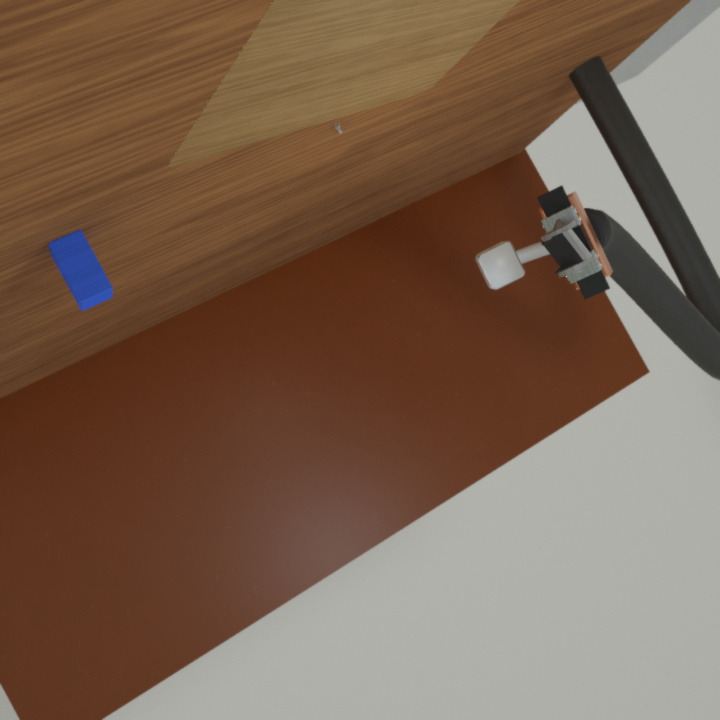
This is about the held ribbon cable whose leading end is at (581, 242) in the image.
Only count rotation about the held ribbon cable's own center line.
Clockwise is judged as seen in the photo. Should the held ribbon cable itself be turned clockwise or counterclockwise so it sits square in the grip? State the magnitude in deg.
clockwise, 17°
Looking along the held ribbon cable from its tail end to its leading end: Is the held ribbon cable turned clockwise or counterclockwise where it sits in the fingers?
clockwise
